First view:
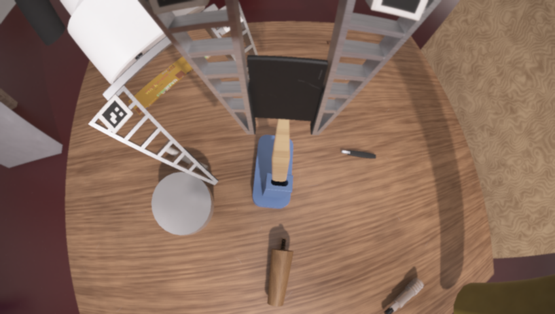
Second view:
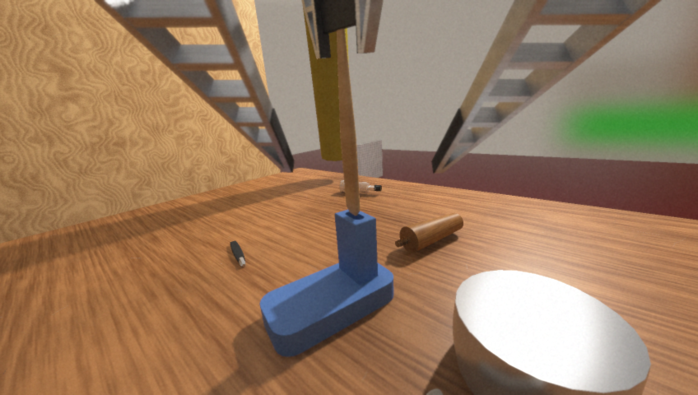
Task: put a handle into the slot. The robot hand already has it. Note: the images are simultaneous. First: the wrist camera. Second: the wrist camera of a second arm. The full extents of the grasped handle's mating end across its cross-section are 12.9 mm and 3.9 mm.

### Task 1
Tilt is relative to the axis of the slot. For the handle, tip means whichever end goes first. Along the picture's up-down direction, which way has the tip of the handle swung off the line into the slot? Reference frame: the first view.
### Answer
Downward

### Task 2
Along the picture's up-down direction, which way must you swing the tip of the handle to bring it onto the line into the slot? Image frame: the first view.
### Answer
Upward

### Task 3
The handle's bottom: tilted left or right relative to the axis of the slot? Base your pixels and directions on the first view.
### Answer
right

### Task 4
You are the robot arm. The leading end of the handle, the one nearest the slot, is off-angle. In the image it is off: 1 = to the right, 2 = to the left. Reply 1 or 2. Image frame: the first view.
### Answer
1

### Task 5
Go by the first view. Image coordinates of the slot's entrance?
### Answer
(279, 182)

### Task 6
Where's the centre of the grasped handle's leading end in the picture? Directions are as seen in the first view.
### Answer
(279, 180)

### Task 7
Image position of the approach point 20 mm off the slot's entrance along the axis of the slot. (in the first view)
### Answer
(282, 177)

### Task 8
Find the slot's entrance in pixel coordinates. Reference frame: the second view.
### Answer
(354, 215)

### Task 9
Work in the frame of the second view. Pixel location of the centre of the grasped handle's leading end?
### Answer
(353, 213)

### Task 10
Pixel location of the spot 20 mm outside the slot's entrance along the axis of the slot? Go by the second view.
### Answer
(352, 185)

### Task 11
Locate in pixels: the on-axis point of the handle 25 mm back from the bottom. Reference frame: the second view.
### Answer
(350, 177)

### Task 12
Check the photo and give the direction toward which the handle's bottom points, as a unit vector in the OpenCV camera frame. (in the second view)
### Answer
[0.07, 0.89, 0.45]

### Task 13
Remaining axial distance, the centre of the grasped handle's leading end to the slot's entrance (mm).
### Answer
2.3 mm

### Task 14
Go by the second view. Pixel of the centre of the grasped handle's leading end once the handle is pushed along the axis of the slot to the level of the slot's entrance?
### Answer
(353, 216)

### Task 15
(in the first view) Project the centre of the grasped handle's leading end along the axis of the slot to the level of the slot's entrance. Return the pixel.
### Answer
(278, 180)
